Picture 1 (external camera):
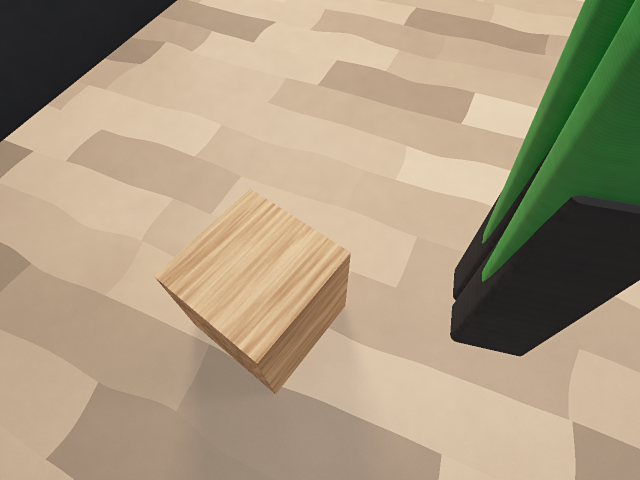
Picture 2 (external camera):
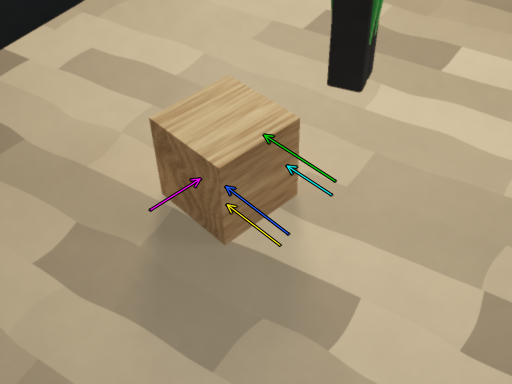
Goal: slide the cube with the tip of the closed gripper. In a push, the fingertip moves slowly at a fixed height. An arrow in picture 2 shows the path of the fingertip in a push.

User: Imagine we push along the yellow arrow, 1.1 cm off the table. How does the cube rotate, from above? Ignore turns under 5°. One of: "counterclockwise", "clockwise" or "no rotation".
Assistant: clockwise

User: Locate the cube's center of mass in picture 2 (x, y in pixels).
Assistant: (226, 158)
